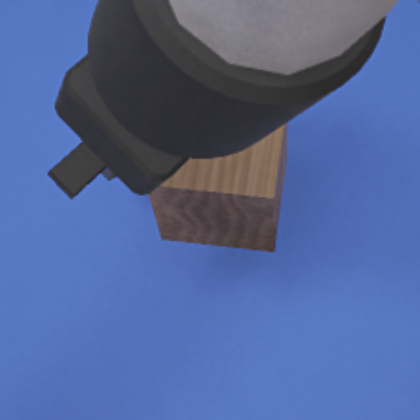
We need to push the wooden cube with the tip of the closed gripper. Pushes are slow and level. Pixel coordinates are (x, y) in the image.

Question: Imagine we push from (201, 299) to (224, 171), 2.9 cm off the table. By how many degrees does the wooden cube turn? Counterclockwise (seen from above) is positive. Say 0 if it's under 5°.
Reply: 0
